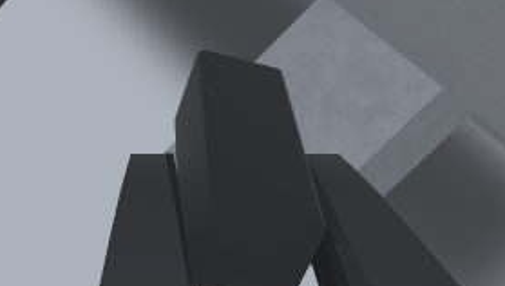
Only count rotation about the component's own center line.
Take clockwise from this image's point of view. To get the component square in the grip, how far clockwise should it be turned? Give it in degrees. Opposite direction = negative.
-13.6
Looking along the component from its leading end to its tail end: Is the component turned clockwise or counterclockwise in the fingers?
Counterclockwise
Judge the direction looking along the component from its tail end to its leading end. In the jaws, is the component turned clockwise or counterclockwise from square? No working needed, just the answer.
Clockwise
